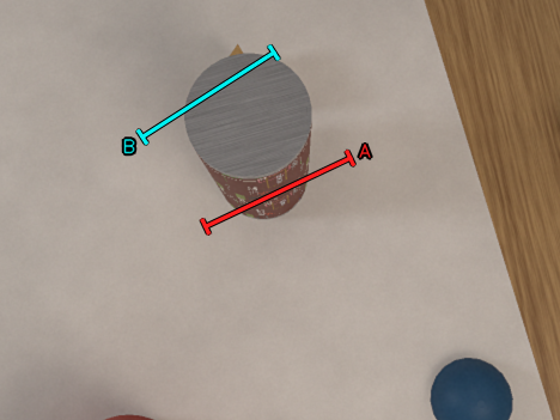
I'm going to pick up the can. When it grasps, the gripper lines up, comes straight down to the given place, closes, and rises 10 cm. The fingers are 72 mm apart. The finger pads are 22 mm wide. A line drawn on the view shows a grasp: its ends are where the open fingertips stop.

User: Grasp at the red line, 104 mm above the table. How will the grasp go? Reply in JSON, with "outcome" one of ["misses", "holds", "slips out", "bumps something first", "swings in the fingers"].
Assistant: {"outcome": "slips out"}
